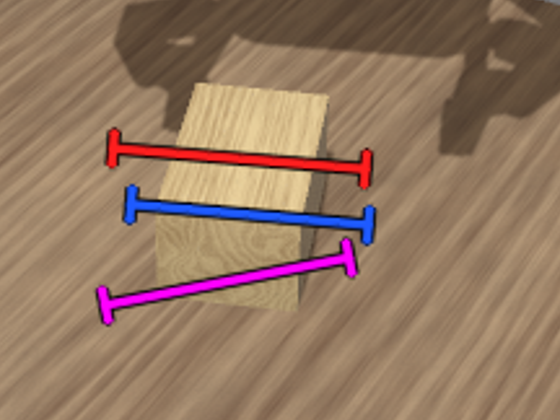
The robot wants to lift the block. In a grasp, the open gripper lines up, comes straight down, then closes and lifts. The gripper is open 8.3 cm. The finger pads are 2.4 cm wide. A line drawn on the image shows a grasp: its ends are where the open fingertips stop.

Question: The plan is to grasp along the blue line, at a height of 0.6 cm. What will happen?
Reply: It's held firmly, and lifts cleanly.
